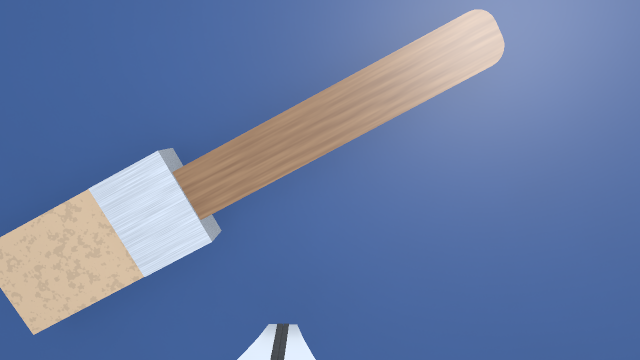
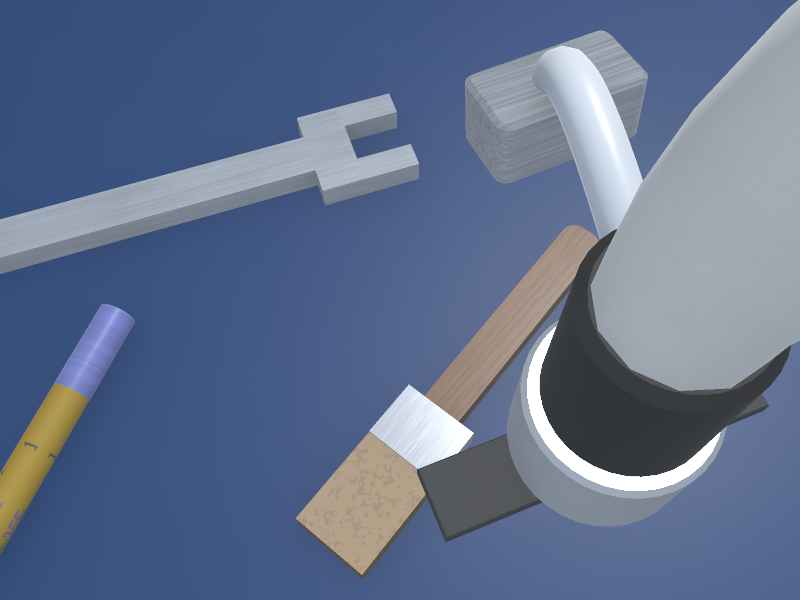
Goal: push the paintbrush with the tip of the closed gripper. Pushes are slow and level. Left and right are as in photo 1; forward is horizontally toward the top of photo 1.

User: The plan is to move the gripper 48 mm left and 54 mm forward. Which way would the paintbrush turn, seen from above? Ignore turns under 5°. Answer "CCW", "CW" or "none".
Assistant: CW
